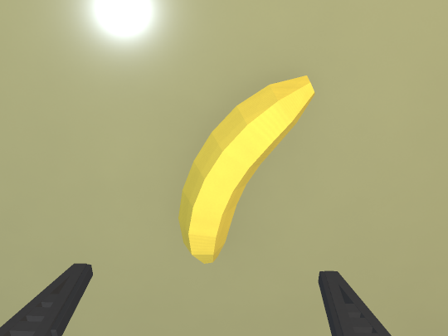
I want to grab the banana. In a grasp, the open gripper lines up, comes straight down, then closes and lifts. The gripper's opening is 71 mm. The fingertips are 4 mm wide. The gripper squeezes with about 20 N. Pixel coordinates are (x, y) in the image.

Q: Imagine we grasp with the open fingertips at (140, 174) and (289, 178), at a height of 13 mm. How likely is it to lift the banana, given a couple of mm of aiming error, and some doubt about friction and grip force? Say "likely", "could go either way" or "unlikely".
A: could go either way
